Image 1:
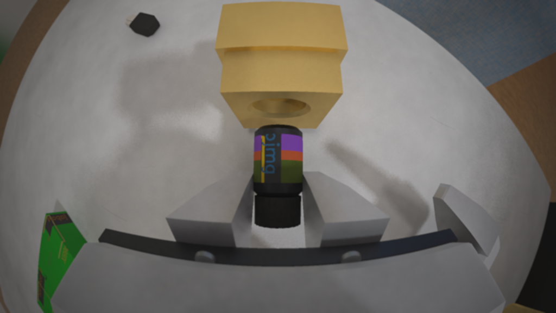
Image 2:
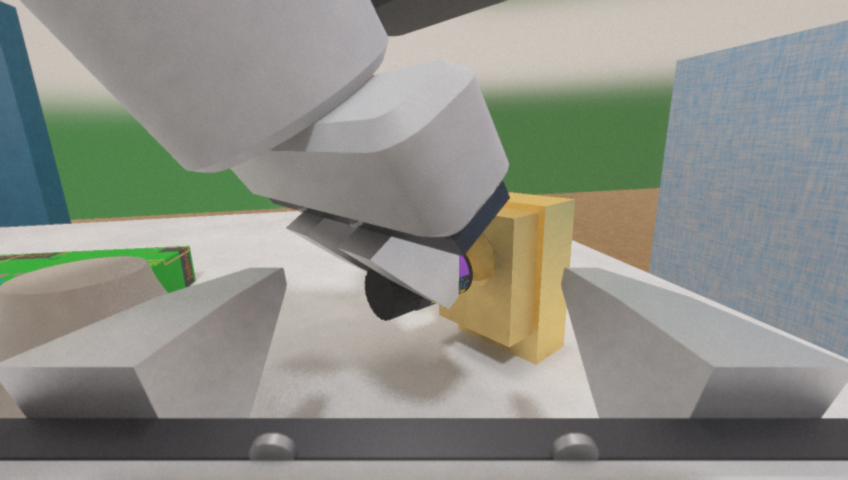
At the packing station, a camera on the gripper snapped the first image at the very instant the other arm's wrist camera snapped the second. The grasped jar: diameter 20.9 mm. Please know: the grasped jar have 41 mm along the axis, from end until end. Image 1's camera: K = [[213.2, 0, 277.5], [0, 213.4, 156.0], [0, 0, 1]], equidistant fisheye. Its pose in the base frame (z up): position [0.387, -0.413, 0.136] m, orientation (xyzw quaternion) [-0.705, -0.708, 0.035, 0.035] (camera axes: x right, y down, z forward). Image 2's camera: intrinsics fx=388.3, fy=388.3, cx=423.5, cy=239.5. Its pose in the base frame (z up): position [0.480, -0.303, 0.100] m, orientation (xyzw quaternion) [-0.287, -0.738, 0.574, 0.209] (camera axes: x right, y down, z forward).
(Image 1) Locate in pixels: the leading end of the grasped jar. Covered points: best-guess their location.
[278, 128]

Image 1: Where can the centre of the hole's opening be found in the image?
[279, 109]

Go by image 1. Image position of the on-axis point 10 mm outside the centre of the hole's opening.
[279, 132]

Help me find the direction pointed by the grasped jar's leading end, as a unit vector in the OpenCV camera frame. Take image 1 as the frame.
[0.01, -1.00, 0.09]

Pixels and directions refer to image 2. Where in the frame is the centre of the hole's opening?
[470, 256]

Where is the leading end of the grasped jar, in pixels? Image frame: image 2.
[457, 268]

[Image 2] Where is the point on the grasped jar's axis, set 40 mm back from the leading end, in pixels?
[380, 294]

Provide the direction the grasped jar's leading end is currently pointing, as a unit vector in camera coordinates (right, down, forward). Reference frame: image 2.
[0.75, -0.19, 0.63]

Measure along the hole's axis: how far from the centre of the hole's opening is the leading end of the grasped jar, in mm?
8 mm

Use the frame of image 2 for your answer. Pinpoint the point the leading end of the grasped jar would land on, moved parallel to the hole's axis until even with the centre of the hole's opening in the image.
[469, 264]

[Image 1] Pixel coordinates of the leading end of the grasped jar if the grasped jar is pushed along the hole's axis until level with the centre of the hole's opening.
[278, 112]

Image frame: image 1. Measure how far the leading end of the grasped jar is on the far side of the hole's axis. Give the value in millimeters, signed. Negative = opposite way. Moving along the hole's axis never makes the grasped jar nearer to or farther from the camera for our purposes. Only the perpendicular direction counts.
+4

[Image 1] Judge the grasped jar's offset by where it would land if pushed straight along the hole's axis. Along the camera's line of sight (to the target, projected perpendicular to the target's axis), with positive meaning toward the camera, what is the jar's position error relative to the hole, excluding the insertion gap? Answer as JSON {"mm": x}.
{"mm": -4}

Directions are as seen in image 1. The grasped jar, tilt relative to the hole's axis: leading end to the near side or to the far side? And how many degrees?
0 degrees

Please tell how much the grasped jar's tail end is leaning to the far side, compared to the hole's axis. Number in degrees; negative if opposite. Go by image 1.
0
